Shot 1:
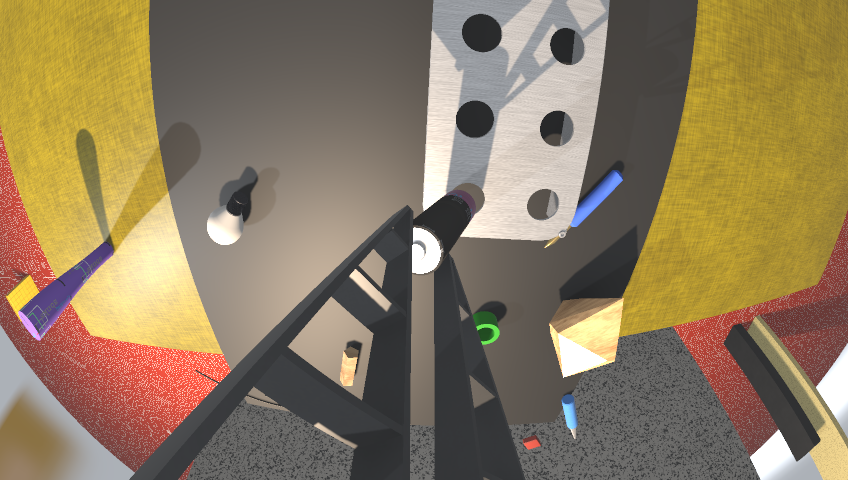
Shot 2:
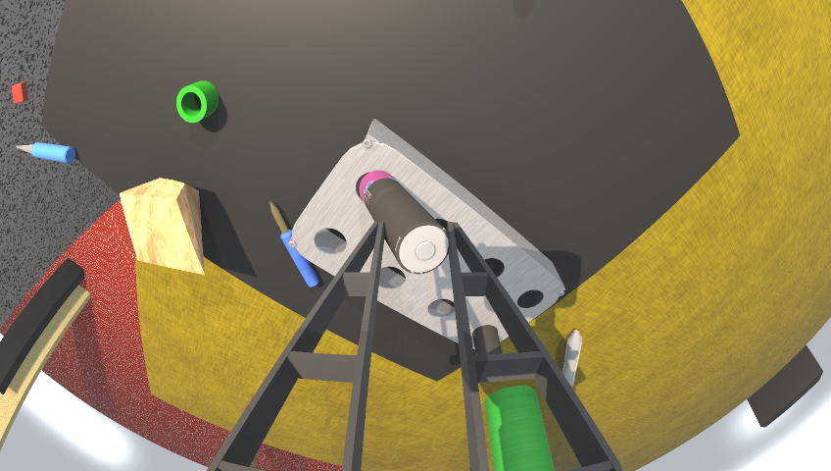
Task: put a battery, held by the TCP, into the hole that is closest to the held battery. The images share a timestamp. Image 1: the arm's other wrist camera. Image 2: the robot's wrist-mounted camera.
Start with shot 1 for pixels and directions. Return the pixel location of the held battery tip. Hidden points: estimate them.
(458, 207)
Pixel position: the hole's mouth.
(467, 199)
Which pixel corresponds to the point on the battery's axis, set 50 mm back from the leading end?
(429, 237)
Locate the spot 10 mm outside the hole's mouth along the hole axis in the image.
(469, 207)
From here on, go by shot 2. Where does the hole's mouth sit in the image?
(374, 188)
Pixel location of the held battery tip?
(377, 188)
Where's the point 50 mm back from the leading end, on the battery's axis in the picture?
(409, 230)
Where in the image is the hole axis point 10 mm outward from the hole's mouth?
(372, 198)
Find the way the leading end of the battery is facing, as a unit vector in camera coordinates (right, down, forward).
[-0.32, -0.42, 0.85]
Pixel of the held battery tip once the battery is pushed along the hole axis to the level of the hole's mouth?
(378, 180)
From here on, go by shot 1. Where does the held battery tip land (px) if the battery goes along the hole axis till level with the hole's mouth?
(457, 200)
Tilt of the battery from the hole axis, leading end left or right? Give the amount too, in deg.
Right, 14 deg
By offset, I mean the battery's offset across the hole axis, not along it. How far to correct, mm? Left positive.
-5 mm
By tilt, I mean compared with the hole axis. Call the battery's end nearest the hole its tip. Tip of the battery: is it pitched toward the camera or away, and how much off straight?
Away, 14°
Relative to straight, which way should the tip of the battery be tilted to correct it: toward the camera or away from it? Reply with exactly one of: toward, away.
toward
